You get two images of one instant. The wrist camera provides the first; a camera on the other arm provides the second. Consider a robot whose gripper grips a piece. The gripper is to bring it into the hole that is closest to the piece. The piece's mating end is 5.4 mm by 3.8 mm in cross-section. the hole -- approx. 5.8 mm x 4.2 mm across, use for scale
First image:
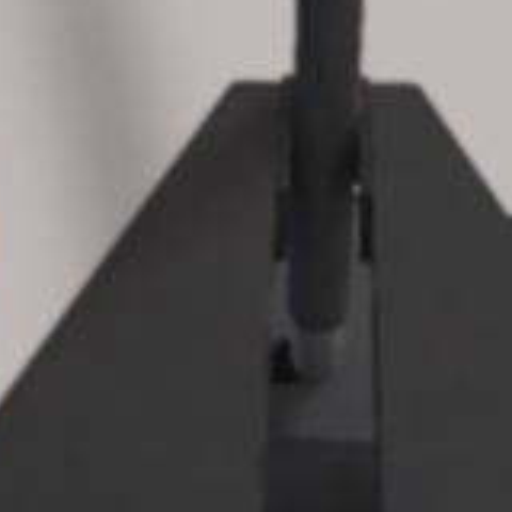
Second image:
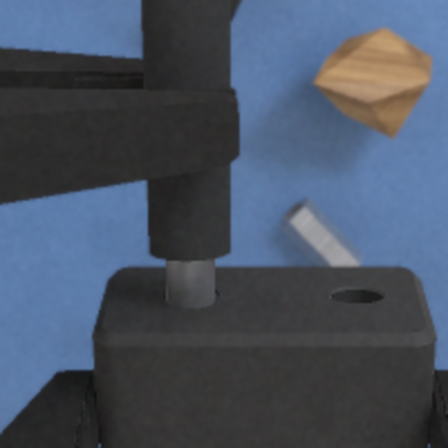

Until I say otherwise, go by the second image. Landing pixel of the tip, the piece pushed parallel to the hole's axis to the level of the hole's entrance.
[191, 303]
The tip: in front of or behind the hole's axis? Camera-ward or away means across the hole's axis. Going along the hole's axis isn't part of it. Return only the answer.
In front
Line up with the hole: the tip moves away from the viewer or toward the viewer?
Away
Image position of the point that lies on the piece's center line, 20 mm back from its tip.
[188, 126]
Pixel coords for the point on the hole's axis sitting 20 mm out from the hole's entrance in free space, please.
[186, 120]
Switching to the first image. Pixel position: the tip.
[316, 359]
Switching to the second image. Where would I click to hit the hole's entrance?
[190, 294]
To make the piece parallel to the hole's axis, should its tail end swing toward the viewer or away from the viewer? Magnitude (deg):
1° away
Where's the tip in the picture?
[191, 301]
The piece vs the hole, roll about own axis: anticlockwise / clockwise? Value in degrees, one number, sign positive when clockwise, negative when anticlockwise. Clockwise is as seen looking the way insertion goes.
-7
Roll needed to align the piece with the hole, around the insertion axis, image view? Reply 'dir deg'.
cw 7
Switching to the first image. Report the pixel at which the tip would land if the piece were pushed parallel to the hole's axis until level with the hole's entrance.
[316, 361]
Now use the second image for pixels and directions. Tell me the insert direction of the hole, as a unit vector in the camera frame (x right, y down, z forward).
[0.00, 0.90, 0.44]
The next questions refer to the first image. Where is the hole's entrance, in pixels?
[287, 360]
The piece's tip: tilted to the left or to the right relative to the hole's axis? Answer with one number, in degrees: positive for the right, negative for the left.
-1
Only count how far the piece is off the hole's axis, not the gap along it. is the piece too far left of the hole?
no
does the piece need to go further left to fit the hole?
yes
